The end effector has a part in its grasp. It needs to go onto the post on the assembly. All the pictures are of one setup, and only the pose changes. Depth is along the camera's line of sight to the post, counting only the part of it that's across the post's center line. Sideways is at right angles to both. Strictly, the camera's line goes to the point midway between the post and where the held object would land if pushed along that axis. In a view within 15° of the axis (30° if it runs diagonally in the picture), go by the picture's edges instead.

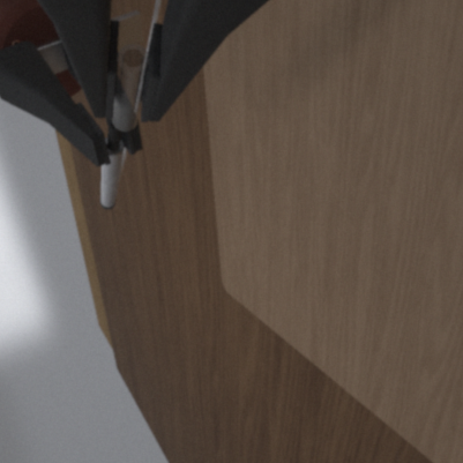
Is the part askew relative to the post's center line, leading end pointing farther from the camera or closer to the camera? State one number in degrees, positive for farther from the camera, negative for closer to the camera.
-2

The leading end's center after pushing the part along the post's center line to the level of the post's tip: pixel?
(124, 125)

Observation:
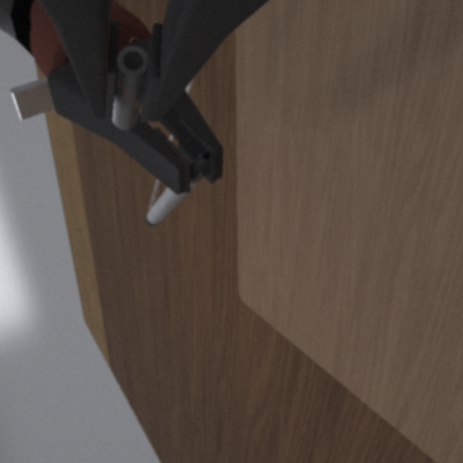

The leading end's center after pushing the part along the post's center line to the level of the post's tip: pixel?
(124, 120)

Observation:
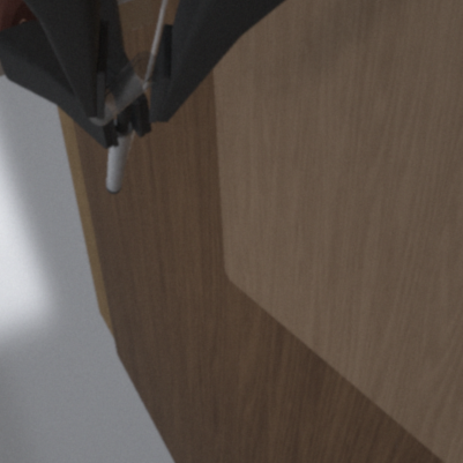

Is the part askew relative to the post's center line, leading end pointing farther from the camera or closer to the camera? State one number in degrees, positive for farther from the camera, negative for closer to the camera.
0

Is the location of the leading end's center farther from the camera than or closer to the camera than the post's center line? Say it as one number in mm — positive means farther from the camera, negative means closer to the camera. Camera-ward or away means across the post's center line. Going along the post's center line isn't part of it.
-5.1

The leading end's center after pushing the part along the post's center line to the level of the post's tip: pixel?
(98, 115)

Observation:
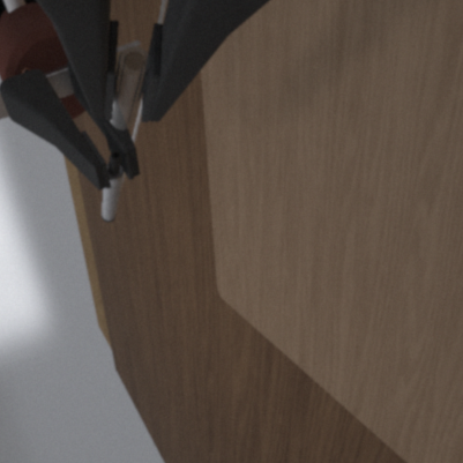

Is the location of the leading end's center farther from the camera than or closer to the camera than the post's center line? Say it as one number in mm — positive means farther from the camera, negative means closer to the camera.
4.9

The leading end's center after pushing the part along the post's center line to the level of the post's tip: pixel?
(118, 144)

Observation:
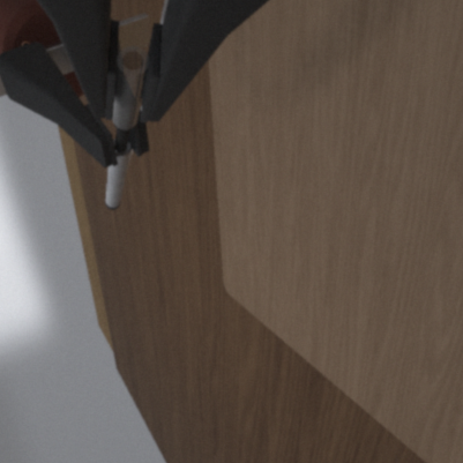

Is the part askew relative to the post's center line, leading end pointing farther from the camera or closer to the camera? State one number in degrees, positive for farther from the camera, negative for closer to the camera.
0

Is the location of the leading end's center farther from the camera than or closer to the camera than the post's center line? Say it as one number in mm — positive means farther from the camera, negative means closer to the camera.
0.0

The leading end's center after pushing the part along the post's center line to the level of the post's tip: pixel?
(123, 126)

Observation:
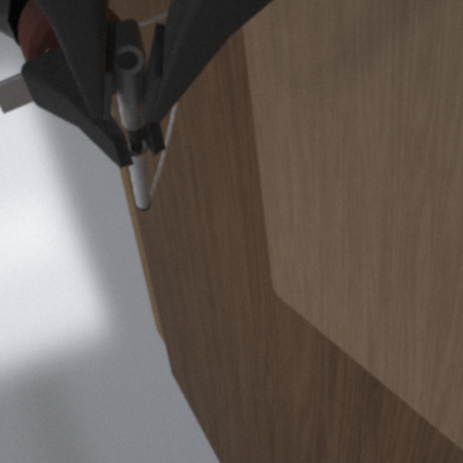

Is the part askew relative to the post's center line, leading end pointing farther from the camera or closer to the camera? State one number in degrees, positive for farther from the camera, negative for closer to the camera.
0

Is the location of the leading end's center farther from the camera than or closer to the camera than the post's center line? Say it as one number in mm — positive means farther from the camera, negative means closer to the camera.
-0.2

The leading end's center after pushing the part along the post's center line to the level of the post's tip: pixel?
(134, 125)

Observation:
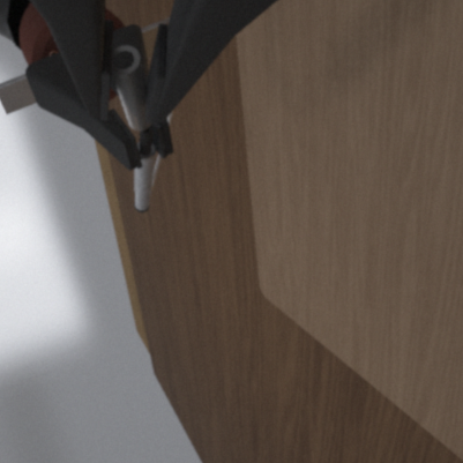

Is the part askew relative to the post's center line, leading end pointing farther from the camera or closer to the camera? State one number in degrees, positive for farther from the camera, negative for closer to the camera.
-1

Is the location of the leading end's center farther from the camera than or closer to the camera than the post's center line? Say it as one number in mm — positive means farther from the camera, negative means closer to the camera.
-1.2

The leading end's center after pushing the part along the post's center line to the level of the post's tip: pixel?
(140, 131)

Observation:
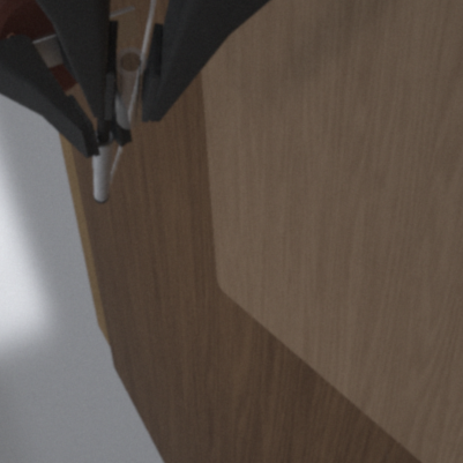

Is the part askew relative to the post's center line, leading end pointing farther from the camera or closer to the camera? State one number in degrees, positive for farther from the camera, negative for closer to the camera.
1

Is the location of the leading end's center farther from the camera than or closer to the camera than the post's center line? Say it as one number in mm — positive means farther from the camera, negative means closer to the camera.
-2.8

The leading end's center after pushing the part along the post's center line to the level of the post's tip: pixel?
(127, 124)
